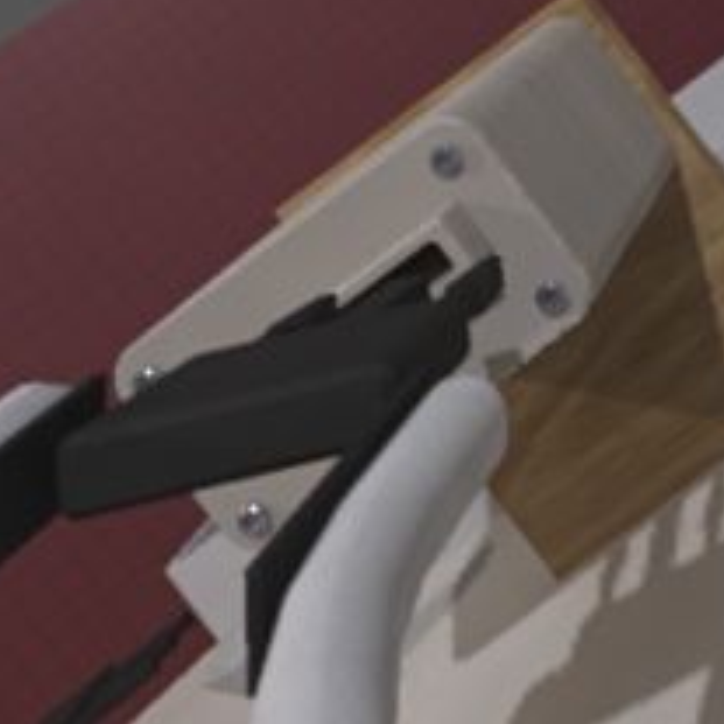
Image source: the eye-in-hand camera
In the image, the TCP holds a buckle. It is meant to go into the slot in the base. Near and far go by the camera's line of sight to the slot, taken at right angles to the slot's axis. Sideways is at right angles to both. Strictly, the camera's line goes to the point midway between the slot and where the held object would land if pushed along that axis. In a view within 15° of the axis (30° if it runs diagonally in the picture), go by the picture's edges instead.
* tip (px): [411, 292]
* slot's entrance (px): [368, 312]
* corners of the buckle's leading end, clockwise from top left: [315, 296], [500, 254], [505, 288], [319, 331]
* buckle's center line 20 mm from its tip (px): [349, 342]
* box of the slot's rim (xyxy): [277, 237, 458, 387]
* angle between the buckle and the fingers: 13 degrees
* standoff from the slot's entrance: 12.0 mm
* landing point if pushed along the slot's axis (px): [450, 248]
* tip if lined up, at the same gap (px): [322, 361]
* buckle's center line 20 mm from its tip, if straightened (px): [330, 383]
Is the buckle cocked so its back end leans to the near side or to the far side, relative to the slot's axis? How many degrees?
13 degrees to the near side
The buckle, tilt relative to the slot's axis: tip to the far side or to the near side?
far side
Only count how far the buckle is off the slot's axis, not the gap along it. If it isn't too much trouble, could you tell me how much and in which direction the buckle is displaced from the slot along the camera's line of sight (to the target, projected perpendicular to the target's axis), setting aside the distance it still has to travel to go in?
14.2 mm toward the camera
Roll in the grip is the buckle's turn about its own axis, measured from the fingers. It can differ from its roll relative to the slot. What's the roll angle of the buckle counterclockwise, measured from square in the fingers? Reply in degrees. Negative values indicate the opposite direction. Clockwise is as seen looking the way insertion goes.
10
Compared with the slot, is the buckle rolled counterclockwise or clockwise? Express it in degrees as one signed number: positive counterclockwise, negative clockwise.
-26
